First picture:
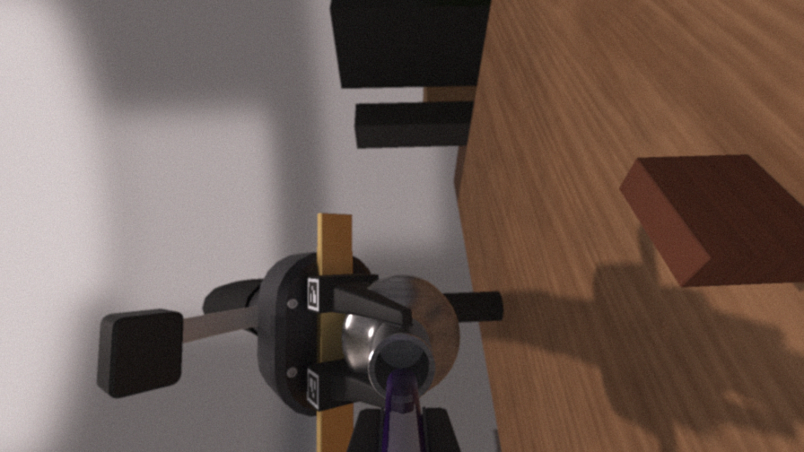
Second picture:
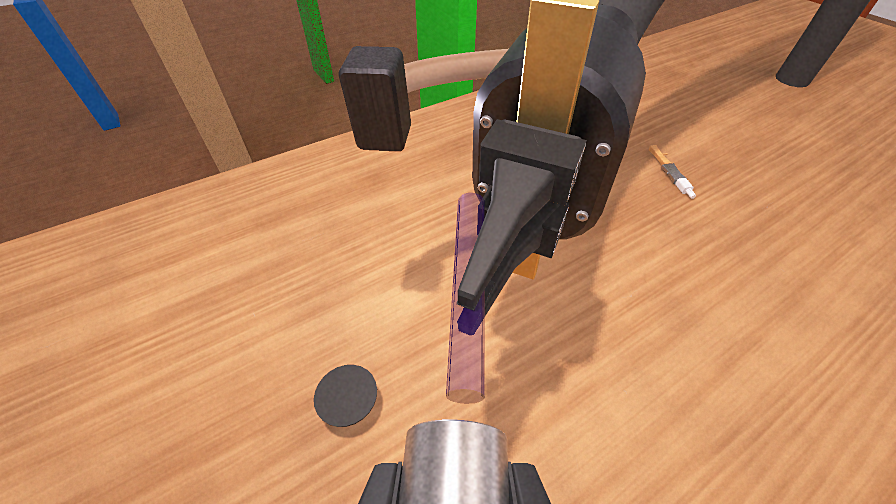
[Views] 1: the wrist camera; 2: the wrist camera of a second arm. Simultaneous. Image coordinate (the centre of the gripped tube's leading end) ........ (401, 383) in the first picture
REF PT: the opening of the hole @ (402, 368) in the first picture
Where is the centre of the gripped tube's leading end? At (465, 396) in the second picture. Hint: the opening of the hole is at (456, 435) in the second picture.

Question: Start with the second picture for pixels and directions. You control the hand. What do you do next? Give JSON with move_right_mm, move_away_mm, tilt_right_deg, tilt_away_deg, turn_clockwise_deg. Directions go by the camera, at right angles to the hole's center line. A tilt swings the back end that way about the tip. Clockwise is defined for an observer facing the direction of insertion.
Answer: {"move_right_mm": -1.7, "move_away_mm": 0.2, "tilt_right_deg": 0, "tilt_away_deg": 0, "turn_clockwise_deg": 0}
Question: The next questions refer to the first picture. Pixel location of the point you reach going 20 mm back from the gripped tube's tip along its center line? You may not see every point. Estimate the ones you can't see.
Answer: (402, 410)
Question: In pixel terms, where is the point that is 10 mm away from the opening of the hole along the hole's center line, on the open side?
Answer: (402, 378)
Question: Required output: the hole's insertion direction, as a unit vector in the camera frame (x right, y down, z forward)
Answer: [-0.03, 0.06, 1.00]
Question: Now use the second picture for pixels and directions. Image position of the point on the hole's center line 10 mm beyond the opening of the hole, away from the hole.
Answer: (458, 395)
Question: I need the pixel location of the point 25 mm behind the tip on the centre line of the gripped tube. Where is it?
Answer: (467, 313)
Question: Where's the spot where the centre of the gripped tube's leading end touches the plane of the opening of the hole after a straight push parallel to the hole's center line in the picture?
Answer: (463, 435)
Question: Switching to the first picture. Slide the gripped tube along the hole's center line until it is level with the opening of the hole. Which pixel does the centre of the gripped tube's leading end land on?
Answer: (401, 373)
